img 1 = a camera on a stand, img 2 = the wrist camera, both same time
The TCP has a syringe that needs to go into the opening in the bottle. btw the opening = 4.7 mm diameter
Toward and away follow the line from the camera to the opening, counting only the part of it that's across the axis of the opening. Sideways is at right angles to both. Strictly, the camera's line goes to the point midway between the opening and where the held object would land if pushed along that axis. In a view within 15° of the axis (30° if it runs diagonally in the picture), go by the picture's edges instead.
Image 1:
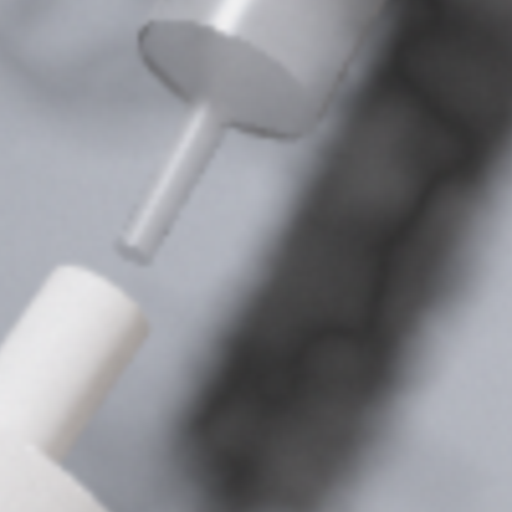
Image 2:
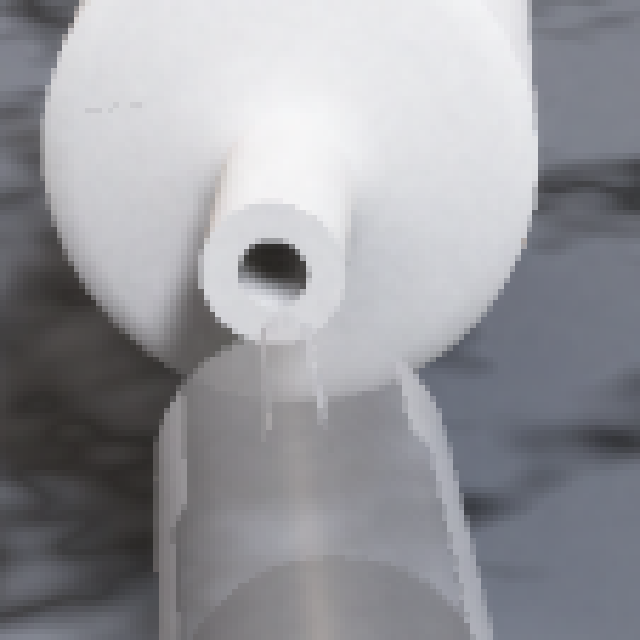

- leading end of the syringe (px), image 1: [132, 254]
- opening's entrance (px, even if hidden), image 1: [102, 301]
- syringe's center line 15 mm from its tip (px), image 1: [209, 114]
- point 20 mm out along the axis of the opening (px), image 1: [227, 121]
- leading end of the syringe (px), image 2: [285, 338]
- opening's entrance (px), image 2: [272, 273]
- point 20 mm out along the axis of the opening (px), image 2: [252, 398]
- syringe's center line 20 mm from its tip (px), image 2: [303, 477]
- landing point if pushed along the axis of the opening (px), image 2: [290, 303]
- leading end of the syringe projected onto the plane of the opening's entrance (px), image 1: [95, 307]

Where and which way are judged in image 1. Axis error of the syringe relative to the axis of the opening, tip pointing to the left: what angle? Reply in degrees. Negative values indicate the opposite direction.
-5

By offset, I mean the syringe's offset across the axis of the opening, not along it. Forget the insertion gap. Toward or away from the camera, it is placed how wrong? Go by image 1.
Too far away from the camera

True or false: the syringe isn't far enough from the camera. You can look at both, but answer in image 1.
False

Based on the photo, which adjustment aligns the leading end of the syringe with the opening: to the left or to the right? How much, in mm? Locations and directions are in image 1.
0 mm

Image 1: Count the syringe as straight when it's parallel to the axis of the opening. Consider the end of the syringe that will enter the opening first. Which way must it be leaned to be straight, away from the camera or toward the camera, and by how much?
Away from the camera, 3°

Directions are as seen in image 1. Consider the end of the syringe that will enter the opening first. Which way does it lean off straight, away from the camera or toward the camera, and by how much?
Toward the camera, 3°

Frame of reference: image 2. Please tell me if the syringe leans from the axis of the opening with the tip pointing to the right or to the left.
left

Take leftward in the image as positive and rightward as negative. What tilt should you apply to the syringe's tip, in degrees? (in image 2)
-6°
